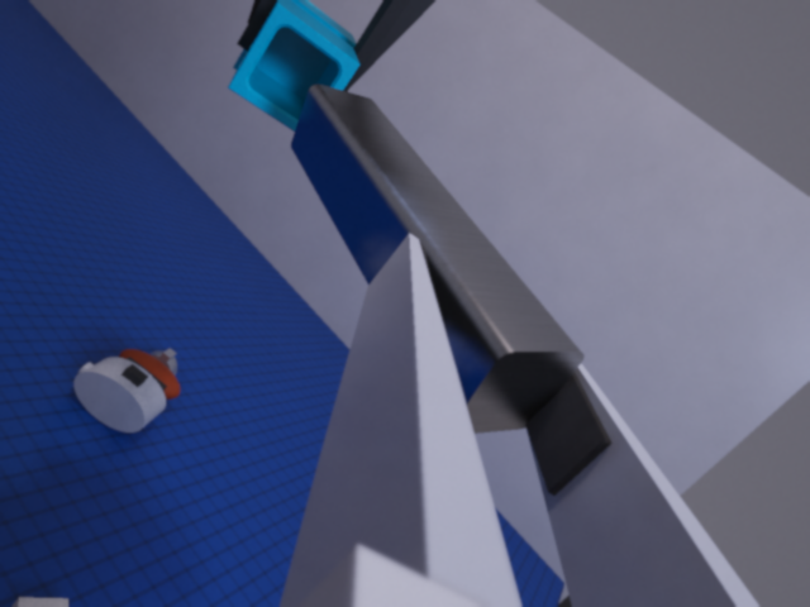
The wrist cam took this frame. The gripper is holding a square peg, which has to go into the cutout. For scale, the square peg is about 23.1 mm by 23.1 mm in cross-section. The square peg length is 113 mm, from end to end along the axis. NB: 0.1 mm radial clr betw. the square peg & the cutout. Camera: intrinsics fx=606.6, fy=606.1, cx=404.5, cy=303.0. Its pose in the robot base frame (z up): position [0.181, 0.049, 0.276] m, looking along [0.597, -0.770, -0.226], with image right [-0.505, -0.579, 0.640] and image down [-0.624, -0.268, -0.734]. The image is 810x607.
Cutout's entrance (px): (294, 76)
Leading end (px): (333, 125)
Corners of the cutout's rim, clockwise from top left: (281, 22), (343, 67), (305, 125), (244, 85)
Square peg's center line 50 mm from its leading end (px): (394, 214)
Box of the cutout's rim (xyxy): [244, 22, 343, 125]
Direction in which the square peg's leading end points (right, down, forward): [-0.40, -0.65, 0.65]

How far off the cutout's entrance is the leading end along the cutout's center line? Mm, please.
Can't tell exactly when looking along the axis: about 9 to 31 mm. A side view would help.
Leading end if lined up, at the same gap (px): (293, 89)
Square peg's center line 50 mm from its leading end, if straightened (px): (341, 179)

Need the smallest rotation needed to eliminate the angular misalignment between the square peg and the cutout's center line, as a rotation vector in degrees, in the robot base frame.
[2, -1, -20]

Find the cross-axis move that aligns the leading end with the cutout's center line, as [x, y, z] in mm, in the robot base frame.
[6.9, 14.4, 0.8]

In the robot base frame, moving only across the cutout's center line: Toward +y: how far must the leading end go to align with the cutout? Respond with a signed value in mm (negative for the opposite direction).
14

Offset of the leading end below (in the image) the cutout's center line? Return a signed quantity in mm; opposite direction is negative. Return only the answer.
11

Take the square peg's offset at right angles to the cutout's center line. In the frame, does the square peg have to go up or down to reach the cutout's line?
It has to go up in the frame.

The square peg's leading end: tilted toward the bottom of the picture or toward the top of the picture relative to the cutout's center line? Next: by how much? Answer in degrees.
Up, 13 degrees

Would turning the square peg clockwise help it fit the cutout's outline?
Yes.

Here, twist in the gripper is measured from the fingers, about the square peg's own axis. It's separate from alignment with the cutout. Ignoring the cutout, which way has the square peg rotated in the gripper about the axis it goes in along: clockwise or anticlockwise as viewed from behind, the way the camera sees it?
anticlockwise

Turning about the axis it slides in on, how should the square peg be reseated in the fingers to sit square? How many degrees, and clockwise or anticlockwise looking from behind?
15 degrees clockwise

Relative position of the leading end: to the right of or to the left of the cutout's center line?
Right

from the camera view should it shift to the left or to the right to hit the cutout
to the left

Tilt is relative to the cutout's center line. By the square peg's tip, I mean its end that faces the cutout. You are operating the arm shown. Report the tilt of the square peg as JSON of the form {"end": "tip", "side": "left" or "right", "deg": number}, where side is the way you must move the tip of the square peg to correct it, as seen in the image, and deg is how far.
{"end": "tip", "side": "right", "deg": 15}
